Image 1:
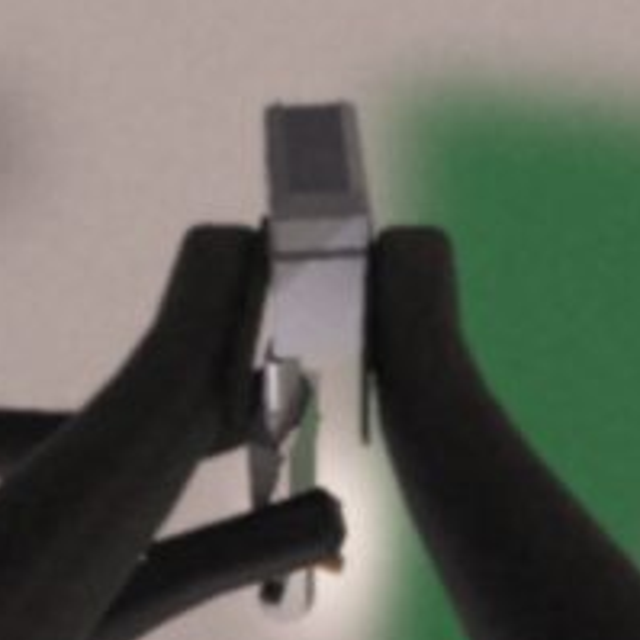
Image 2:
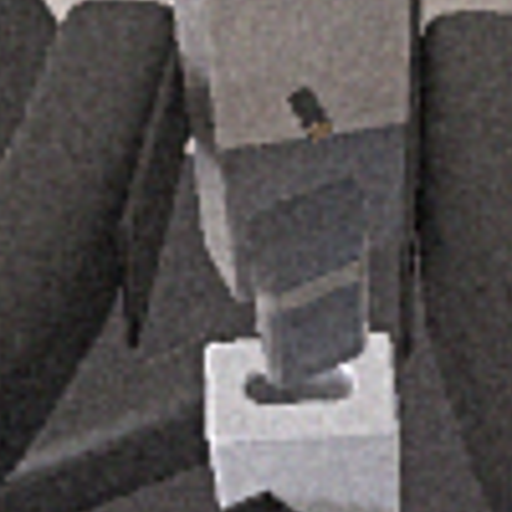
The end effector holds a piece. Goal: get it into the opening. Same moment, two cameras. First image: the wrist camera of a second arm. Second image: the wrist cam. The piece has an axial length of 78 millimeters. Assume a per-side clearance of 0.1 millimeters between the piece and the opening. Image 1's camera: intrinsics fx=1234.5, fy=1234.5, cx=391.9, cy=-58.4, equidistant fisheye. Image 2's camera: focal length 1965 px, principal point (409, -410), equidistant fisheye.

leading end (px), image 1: (282, 337)
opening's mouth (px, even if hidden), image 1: (311, 301)
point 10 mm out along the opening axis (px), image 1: (310, 353)
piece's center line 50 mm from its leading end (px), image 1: (285, 524)
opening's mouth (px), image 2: (300, 384)
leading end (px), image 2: (316, 360)
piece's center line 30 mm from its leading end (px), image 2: (298, 94)
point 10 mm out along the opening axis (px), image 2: (294, 314)
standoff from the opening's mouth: 8 mm
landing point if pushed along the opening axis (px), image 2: (320, 417)
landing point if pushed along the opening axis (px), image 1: (282, 292)

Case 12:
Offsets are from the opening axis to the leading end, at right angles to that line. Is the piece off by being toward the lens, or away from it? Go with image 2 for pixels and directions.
Toward the lens, 3 mm.

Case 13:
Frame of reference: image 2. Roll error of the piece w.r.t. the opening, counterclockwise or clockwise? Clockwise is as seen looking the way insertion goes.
counterclockwise

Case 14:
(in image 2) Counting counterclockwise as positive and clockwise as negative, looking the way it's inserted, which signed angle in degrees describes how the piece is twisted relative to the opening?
23°

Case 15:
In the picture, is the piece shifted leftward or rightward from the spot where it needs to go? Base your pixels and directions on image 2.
It's shifted rightward.

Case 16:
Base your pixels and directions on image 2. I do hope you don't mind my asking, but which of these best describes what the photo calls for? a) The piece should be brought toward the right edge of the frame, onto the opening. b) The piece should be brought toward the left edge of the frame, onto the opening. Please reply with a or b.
b

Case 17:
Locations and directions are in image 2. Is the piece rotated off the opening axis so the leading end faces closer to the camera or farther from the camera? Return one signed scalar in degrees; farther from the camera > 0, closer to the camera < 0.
0

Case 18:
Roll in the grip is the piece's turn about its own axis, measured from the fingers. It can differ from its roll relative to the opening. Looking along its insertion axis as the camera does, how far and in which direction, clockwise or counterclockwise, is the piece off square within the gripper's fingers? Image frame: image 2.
It's 30° counterclockwise off square in the fingers.

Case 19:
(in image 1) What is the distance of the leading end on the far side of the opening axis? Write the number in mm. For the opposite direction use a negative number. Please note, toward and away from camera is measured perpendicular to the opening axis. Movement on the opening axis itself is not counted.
1

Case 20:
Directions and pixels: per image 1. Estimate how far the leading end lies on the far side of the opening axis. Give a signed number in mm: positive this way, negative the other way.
1
